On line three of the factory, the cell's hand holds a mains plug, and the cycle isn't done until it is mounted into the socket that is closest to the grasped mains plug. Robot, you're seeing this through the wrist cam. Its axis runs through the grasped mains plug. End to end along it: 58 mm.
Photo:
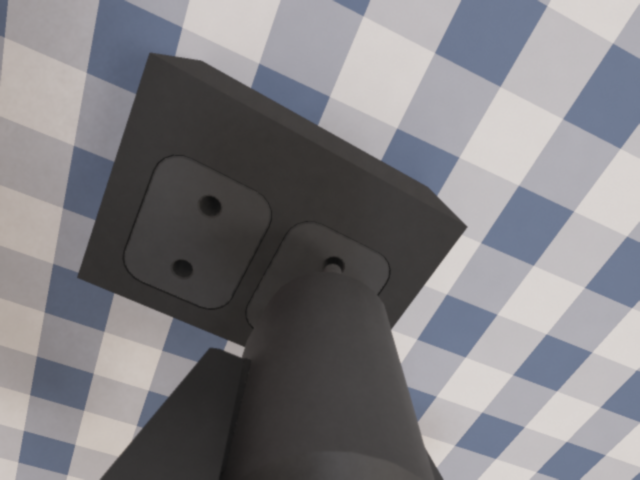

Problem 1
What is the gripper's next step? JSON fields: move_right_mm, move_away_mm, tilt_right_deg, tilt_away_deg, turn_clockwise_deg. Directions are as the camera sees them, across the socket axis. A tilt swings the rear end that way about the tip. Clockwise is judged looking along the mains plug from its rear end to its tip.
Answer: {"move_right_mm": 0.4, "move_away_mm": 0.0, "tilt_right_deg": 0, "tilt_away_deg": 0, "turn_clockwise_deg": 0}

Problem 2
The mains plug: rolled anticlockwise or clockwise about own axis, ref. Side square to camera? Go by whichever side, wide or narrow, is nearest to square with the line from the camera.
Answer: Clockwise
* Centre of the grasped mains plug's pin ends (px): (314, 299)
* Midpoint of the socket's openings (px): (315, 294)
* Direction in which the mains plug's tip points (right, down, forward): [0.00, -0.40, 0.92]
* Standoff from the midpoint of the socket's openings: 2.5 mm
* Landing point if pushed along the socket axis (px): (314, 294)
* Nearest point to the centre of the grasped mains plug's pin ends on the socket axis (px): (315, 299)
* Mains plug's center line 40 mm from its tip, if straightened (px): (311, 435)
